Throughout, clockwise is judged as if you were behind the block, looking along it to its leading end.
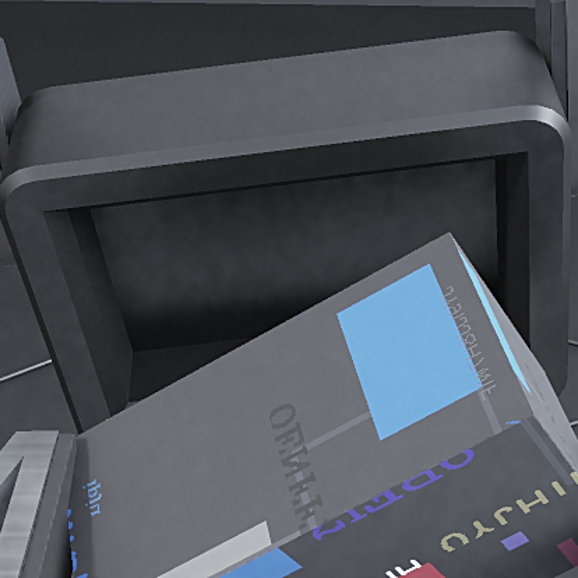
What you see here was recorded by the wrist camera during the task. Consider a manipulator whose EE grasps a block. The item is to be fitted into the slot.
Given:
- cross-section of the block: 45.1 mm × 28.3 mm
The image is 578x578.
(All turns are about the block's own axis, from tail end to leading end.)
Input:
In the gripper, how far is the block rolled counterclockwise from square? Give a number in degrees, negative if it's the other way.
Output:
27
